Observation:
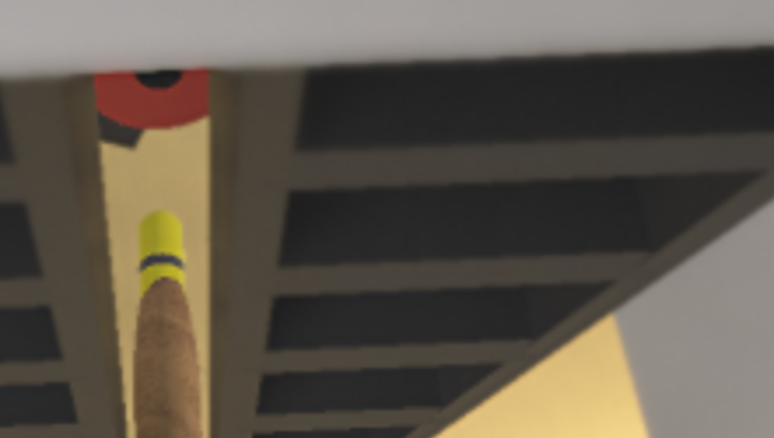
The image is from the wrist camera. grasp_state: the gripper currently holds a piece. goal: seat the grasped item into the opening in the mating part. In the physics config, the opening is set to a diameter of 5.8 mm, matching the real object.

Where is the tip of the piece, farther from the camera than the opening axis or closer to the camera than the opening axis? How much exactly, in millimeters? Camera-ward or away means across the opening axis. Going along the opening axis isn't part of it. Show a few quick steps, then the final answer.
Leading end at [159, 222], opening at [158, 70]
Gap along the axis ≈ 13.5 mm
Pushed straight in, it lands at [155, 134]
Its miss has a component of 63.8 px farther from the camera
Scale that way ≈ 6.36 px/mm
Offset = 63.8 / 6.36 = 10.0 mm
Final answer: Farther, 10.0 mm

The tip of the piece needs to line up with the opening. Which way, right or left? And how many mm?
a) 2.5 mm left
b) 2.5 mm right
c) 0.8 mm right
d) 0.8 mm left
c

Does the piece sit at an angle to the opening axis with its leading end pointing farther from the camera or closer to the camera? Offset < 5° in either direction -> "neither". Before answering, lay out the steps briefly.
If it were straight, the piece would be seen about 50° from end-on
It's seen about 53° from end-on
Its tail end leans 53 - 50 = 3° farther from the camera, so its leading end points closer to the camera
Final answer: neither

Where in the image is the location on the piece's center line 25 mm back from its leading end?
[167, 409]

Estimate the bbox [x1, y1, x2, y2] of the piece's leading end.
[141, 210, 177, 233]

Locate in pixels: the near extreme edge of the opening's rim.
[158, 50]

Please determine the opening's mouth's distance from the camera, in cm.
14.6 cm

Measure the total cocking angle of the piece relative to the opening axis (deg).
3°

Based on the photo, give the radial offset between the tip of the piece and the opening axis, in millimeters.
10.0 mm
